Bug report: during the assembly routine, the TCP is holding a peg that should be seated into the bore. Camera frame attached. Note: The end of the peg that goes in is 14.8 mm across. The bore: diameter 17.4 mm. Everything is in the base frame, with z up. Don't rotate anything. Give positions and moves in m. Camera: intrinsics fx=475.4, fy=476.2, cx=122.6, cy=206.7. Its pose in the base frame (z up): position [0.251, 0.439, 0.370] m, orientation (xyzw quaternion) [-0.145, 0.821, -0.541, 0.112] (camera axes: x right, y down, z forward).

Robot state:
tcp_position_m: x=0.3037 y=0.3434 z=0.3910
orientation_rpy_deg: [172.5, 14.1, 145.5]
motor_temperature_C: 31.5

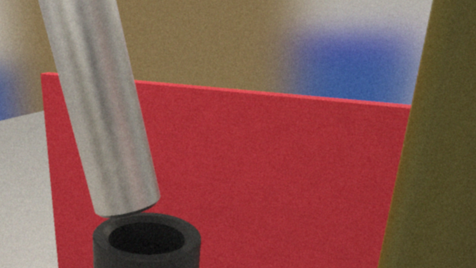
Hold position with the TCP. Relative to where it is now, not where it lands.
x=0.0000 y=0.0000 z=0.0000
